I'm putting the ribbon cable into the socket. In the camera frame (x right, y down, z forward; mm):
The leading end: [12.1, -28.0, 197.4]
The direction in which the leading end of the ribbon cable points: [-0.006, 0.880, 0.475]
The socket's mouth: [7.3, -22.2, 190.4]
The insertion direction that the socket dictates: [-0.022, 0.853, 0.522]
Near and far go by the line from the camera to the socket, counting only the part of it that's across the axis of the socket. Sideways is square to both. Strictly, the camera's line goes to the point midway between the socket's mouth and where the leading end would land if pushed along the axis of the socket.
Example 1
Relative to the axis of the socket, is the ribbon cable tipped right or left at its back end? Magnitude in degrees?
1° left
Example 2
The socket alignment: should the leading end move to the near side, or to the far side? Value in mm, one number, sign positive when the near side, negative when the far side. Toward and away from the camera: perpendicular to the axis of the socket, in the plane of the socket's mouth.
9
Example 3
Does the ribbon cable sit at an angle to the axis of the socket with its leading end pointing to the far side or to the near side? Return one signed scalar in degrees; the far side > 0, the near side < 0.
-3
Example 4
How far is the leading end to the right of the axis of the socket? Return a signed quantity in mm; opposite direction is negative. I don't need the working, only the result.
4
